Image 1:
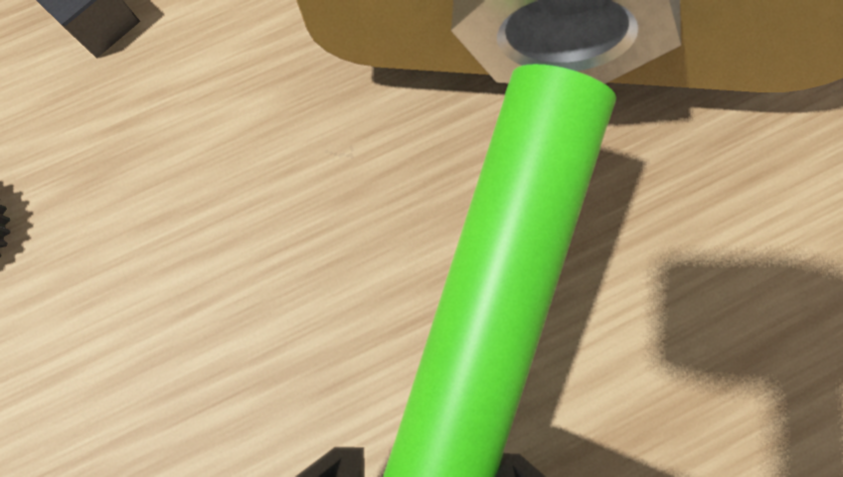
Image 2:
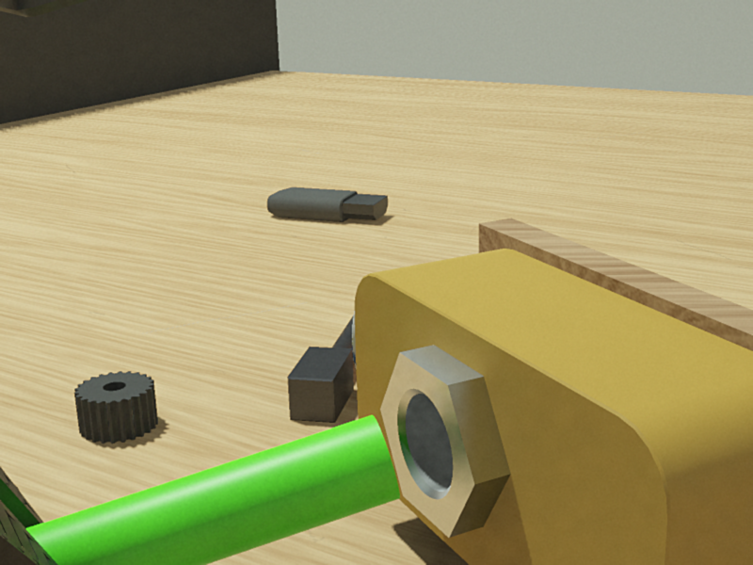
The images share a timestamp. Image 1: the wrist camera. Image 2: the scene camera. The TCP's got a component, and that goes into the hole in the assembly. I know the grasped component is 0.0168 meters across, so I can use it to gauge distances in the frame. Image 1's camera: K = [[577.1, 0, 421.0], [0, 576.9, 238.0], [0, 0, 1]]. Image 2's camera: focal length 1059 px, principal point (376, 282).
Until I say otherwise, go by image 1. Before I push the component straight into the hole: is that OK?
Not yet. Swing the component's tail end 16° right and 9° towards the camera, pivoting on its leading end. Then slide it straight in.
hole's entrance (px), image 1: (565, 37)
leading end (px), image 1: (562, 87)
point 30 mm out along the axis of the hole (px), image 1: (560, 215)
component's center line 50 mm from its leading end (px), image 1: (467, 384)
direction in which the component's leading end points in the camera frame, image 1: [0.30, -0.95, 0.00]
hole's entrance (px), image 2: (423, 443)
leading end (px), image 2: (385, 456)
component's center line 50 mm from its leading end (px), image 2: (132, 541)
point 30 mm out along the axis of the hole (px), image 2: (282, 481)
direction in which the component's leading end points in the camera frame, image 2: [0.95, -0.29, 0.14]
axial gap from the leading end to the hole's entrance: 8.5 mm
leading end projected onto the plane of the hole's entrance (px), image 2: (423, 446)
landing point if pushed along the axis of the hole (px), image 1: (564, 39)
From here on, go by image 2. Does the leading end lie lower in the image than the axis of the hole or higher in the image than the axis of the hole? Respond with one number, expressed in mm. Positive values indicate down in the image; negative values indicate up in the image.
0.5
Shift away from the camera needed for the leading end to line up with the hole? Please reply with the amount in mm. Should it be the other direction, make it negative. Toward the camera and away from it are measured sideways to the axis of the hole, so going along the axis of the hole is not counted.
-0.4
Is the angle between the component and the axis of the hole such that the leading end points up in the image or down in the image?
up
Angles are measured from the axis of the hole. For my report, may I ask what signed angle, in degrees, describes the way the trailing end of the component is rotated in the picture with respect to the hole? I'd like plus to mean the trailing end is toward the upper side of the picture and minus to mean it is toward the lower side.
-3°
